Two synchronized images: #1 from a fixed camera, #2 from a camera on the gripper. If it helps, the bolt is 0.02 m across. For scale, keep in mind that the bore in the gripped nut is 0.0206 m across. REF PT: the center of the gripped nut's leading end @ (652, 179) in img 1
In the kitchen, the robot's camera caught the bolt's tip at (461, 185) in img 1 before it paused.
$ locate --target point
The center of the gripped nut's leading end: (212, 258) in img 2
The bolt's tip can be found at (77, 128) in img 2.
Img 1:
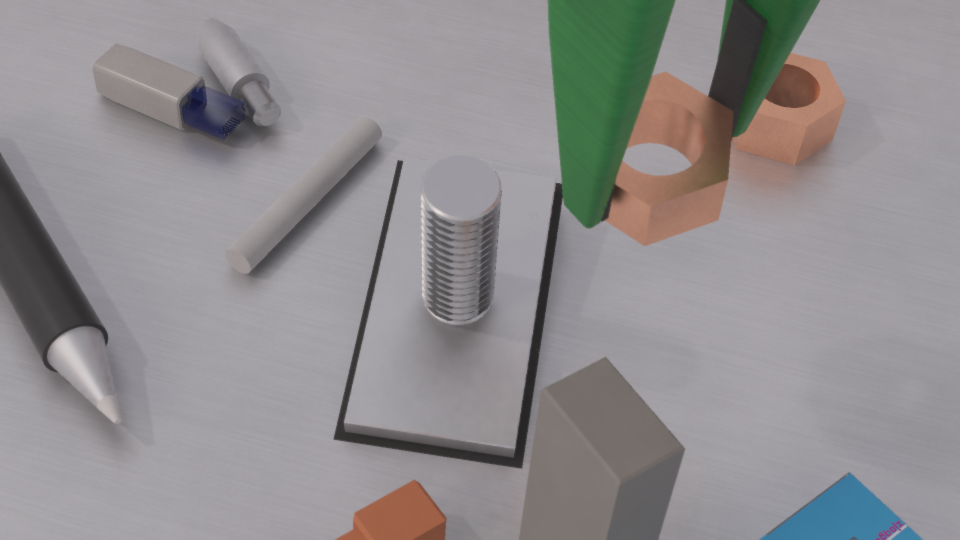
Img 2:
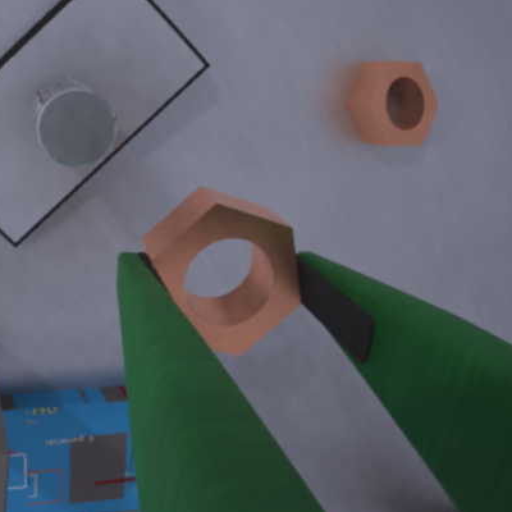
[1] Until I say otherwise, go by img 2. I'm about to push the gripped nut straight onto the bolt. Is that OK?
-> No. Tilt the gripped nut's tail end 4° right, pivoting on its leading end. Move the gripped nut 33.1 mm left and 29.6 mm toward the top of the picture. Then slide it straight on.
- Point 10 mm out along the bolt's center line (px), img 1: (462, 160)
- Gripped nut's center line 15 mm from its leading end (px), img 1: (657, 142)
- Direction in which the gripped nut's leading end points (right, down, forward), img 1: [0.02, 0.50, 0.87]
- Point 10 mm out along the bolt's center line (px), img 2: (81, 134)
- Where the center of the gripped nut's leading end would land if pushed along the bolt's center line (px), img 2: (202, 246)
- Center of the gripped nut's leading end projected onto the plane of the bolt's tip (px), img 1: (646, 202)
